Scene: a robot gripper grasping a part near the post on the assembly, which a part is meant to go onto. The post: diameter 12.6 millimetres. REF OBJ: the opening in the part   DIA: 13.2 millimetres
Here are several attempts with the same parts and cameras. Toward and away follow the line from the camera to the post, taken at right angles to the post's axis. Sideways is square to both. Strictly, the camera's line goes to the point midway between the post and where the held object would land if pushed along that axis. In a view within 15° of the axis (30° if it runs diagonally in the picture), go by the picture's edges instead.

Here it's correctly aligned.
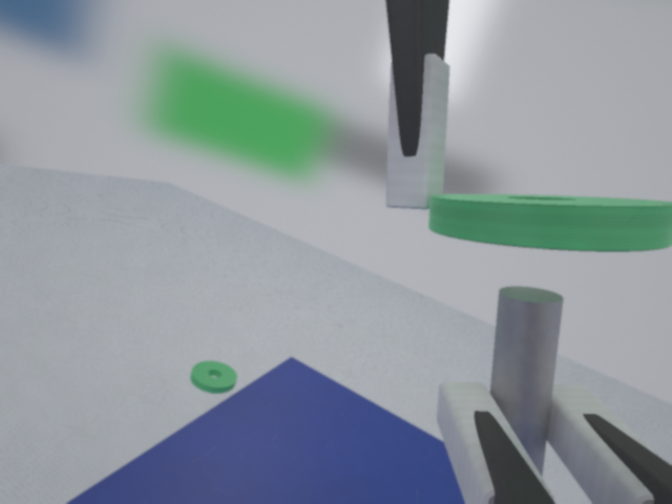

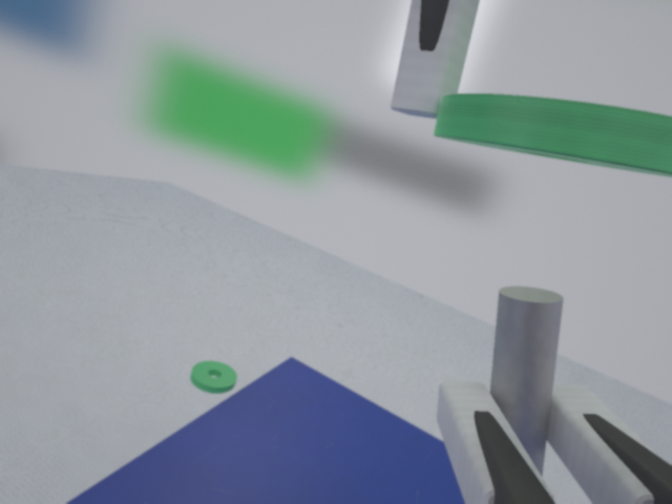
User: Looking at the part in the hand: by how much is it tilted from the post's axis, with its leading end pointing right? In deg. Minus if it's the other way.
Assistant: -11
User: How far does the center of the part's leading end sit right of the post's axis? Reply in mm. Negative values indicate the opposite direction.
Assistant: 0.9
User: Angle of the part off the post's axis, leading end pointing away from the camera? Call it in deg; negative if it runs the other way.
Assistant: 2

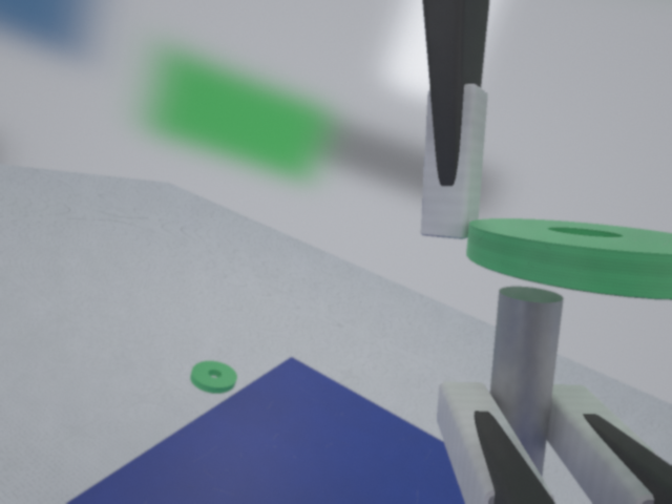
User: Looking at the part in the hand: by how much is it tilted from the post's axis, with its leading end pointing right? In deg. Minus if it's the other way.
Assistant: -2
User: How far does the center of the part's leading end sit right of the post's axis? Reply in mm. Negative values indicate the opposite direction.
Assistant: 8.2
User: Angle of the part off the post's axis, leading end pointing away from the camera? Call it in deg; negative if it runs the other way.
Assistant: 0

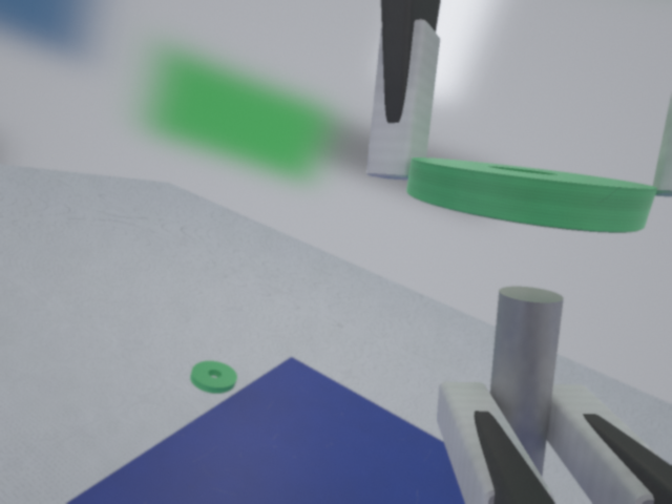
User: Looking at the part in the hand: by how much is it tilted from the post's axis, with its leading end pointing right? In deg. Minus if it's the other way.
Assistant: -7
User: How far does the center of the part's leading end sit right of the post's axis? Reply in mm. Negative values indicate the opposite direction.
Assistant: -4.8
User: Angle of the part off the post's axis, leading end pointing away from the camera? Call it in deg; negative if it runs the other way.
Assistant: 4

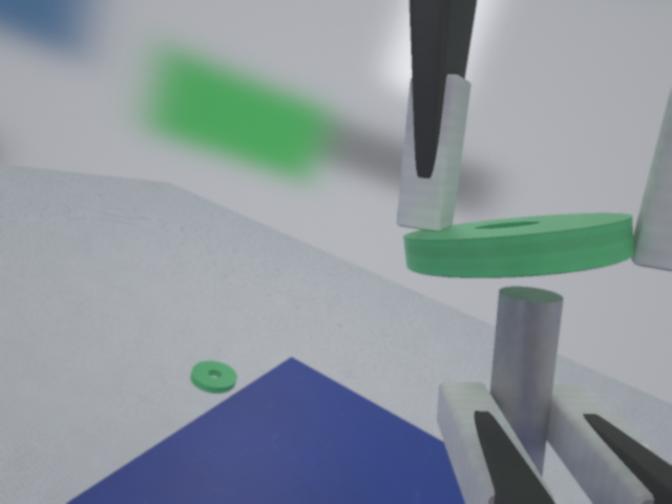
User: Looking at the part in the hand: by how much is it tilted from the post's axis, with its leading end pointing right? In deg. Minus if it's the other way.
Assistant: 9
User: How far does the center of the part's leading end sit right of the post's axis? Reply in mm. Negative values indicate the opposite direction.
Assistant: -5.0
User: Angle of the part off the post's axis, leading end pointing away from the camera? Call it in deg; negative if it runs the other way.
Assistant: -1

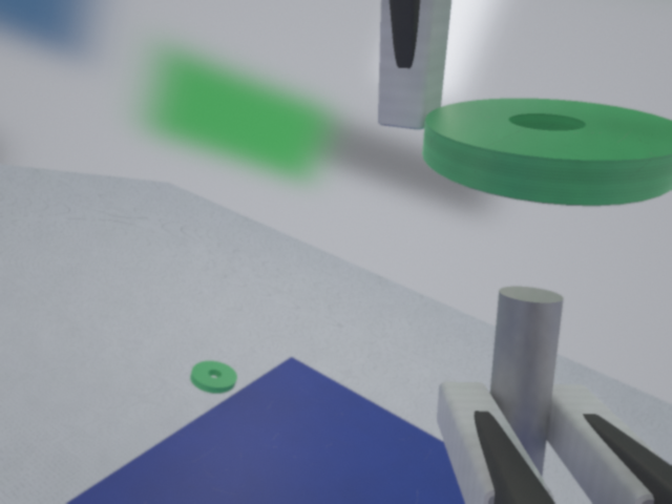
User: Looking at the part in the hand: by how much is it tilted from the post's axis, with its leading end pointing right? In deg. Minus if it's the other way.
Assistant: -7
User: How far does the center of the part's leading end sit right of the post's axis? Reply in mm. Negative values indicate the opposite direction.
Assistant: -1.3
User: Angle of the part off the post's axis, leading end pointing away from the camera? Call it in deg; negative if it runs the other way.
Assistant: 20
